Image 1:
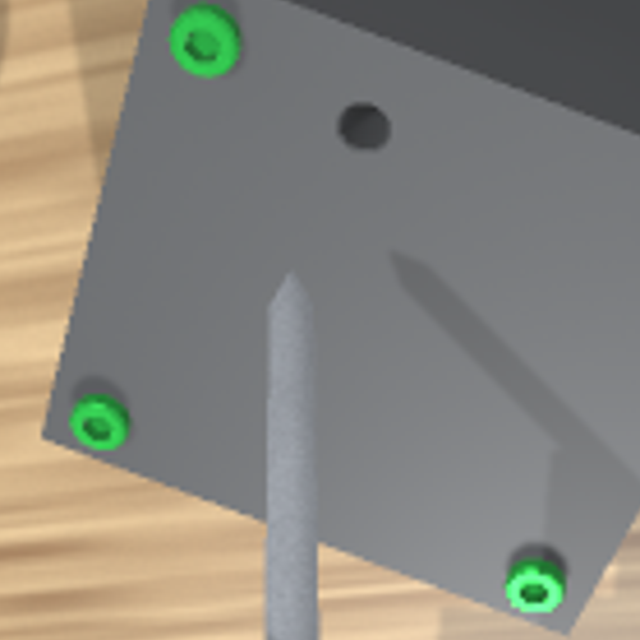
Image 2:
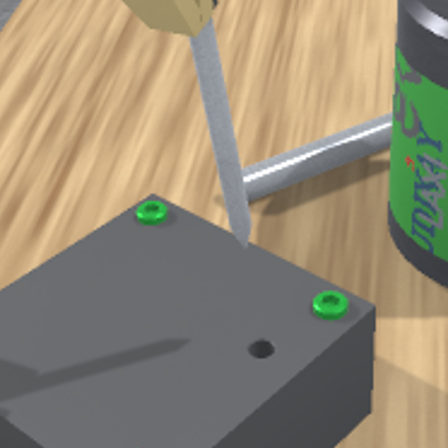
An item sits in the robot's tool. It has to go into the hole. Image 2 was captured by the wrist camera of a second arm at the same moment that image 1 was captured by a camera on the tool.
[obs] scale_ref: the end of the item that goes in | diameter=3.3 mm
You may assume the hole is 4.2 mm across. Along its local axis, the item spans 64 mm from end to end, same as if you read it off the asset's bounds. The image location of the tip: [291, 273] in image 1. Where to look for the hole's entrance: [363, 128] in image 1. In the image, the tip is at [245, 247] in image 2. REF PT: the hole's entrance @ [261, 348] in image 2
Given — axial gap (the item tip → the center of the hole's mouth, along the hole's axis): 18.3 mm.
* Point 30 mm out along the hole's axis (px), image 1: [282, 331]
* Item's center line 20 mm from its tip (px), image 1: [291, 433]
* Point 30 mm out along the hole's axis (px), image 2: [253, 195]
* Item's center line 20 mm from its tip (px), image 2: [226, 153]
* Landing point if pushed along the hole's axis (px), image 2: [250, 335]
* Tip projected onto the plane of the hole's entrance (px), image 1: [339, 156]

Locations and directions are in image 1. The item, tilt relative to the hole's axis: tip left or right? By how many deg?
12.0 degrees left

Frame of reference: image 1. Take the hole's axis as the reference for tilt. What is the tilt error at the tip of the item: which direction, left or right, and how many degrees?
Left, 12.0°

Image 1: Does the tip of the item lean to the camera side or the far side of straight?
It leans to the far side, by 4.7°.

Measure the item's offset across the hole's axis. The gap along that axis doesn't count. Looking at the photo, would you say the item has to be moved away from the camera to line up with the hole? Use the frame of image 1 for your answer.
No

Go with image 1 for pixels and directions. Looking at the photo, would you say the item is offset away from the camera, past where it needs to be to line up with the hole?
Yes

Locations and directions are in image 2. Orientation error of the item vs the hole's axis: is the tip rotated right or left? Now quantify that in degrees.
5.3 degrees right

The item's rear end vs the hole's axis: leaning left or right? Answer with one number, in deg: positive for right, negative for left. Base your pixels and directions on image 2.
-5.3
